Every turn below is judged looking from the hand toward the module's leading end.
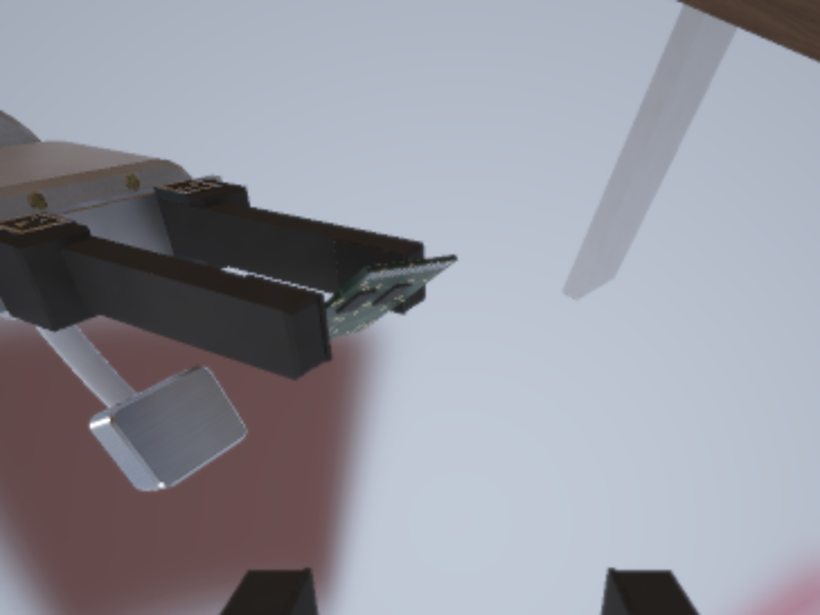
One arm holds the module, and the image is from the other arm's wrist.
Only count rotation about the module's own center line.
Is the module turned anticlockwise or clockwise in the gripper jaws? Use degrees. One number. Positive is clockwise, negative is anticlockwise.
-11

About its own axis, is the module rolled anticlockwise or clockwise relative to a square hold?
Anticlockwise
